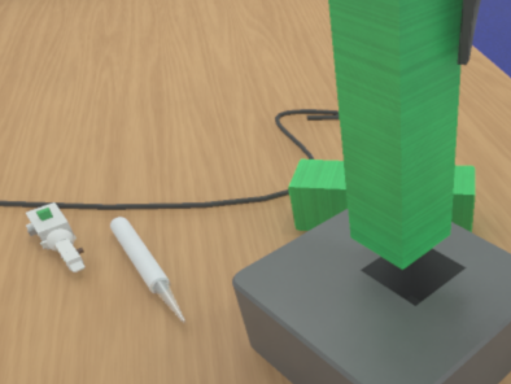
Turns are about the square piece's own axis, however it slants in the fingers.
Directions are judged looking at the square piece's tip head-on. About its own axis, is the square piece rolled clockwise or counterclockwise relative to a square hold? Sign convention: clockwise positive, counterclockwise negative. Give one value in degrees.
-28.4

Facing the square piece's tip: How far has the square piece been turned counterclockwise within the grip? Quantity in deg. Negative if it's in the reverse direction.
+28.4
